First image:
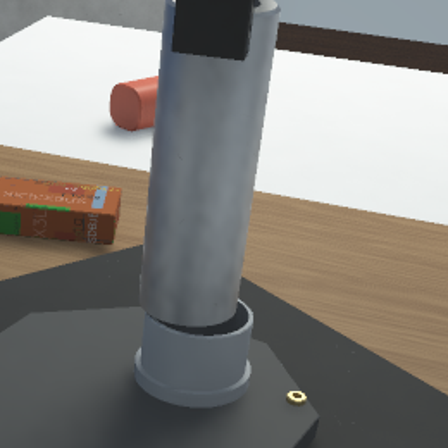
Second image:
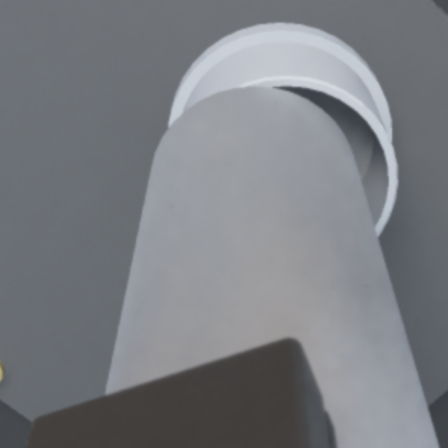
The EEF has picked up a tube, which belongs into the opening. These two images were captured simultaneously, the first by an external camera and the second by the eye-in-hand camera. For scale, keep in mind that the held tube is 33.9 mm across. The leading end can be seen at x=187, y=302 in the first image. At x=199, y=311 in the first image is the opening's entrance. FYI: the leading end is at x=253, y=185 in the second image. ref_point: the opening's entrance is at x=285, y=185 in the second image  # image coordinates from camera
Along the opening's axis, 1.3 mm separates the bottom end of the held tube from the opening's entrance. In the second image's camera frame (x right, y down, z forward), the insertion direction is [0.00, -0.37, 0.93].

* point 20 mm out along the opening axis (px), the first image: x=206, y=258
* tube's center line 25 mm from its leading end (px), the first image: x=195, y=235
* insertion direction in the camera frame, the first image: [-0.06, 0.83, 0.55]
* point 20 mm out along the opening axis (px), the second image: x=291, y=239
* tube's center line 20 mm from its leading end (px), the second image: x=256, y=240
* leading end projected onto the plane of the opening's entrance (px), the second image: x=253, y=182
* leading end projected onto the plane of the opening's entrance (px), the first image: x=187, y=306

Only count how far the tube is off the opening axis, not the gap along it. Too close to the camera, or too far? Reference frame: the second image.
Too close.

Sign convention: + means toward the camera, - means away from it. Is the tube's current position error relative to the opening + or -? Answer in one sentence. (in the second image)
The error is +.

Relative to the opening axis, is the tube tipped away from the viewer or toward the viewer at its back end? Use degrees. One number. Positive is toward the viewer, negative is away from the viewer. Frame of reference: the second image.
0

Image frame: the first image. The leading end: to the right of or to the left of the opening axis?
left

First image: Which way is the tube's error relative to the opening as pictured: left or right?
Left

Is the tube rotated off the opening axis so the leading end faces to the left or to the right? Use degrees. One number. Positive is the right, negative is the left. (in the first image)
0
